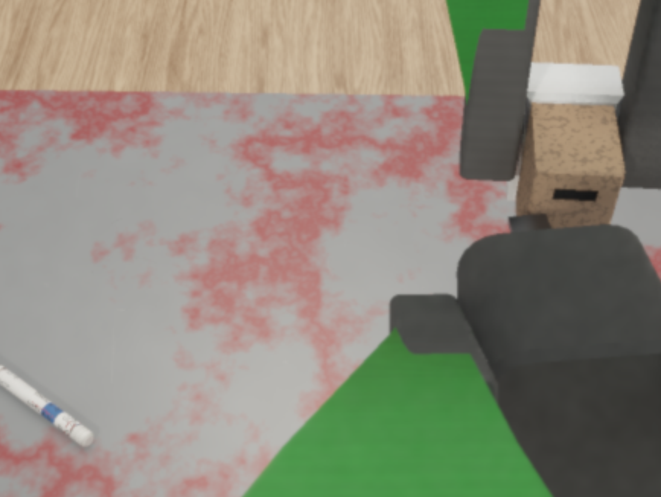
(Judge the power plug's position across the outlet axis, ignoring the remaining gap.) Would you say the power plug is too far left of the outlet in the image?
Yes
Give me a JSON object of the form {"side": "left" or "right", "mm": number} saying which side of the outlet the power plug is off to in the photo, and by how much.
{"side": "left", "mm": 7}
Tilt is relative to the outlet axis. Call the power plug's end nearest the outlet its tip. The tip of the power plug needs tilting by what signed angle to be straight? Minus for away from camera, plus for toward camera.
+11°
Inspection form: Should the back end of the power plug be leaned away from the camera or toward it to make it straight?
The back end should be leaned 11° away from the camera.
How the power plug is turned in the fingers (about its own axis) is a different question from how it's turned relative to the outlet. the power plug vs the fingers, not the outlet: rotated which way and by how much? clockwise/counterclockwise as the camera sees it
counterclockwise, 5°
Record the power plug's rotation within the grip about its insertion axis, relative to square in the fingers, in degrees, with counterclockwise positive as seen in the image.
+5°
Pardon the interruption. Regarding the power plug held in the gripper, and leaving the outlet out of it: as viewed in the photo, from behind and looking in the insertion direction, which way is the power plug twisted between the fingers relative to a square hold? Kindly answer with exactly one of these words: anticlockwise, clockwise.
anticlockwise
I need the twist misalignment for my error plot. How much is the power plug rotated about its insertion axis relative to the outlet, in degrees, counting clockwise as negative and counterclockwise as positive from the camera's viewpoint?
5°
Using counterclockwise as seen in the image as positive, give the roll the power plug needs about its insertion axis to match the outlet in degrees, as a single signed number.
-5
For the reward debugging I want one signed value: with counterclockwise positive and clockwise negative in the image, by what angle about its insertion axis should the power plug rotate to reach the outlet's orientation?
-5°
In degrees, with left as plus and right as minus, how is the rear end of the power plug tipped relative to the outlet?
-9°
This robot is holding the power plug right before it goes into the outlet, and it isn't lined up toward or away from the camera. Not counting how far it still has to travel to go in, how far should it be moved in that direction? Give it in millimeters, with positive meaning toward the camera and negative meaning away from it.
+3 mm
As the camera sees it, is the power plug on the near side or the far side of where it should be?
the far side
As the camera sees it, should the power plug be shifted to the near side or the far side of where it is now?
the near side
